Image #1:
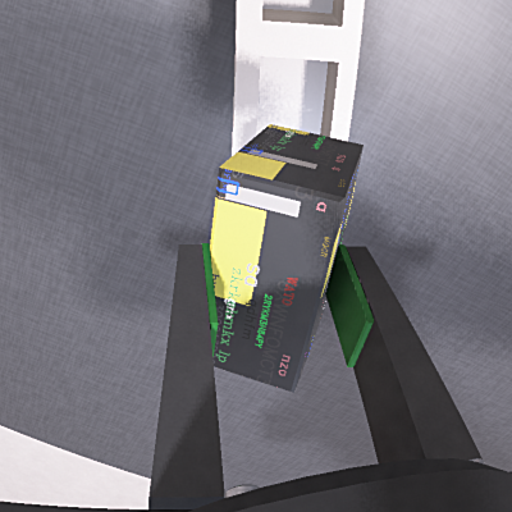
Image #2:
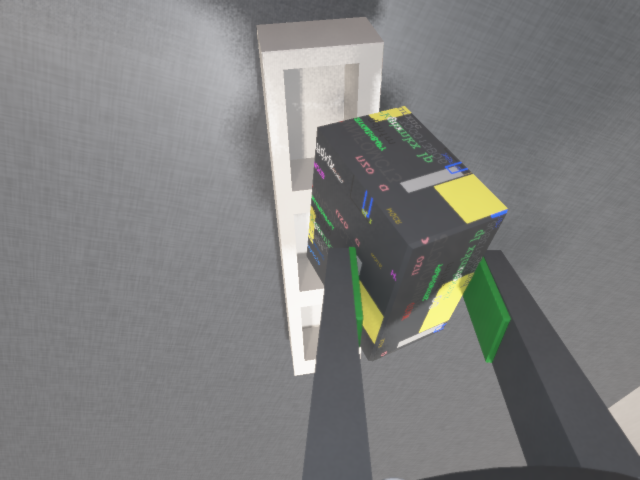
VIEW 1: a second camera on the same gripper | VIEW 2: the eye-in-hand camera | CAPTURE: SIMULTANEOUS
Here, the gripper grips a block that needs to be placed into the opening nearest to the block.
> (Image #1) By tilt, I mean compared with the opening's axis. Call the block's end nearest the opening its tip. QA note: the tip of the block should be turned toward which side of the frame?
Left
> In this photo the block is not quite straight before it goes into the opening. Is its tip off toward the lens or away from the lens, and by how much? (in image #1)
Away from the lens, 12°
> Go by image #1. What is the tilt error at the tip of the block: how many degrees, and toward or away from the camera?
12° away from the camera
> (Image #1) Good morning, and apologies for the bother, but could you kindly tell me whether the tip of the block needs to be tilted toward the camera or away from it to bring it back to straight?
Toward
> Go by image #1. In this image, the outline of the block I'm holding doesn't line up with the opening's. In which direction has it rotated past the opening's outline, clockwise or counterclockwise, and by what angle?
Clockwise, 3°.
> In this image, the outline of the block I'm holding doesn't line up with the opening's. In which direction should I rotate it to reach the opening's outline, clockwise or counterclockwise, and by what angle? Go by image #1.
Counterclockwise, 3°.
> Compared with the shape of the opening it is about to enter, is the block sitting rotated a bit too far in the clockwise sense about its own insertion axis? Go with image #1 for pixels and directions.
Yes
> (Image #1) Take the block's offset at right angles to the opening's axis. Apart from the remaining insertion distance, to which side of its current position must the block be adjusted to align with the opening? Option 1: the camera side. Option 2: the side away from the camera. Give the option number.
1
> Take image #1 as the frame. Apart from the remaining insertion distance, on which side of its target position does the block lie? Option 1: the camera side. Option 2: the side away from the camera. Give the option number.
2
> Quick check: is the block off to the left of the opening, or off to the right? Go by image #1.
It's off to the left.
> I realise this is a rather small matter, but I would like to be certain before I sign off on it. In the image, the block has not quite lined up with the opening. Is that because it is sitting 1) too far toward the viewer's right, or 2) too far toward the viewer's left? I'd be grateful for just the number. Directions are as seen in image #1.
2
